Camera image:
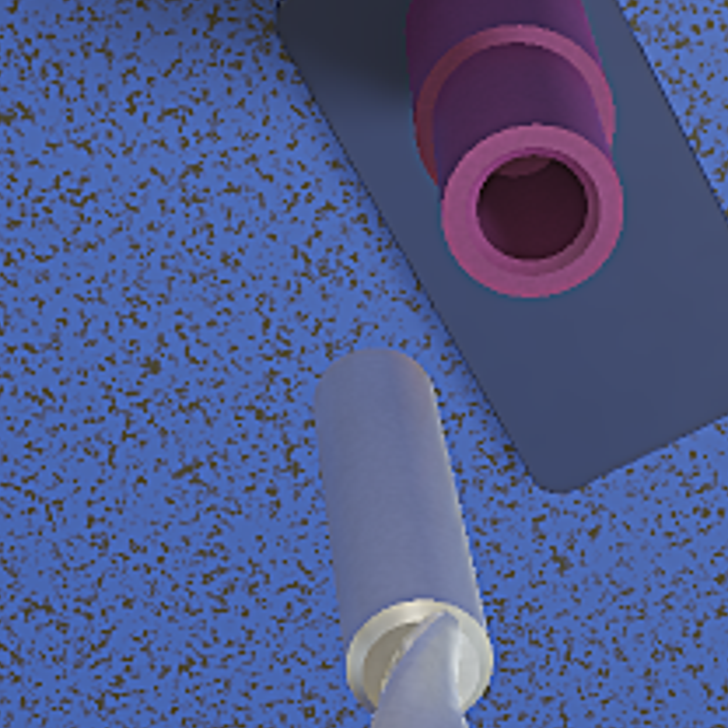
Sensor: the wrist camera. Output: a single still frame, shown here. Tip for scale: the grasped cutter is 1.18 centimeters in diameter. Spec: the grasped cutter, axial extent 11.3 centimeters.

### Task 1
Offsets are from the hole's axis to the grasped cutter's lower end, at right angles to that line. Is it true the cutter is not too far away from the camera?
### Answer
No
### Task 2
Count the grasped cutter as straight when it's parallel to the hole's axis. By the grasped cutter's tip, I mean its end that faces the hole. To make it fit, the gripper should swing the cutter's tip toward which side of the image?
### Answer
Right
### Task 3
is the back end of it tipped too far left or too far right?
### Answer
right
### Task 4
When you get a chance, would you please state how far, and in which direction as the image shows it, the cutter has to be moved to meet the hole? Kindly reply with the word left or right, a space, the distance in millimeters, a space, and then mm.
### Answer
right 18.5 mm
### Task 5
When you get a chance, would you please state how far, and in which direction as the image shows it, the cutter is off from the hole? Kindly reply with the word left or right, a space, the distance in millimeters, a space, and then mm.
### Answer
left 18.5 mm
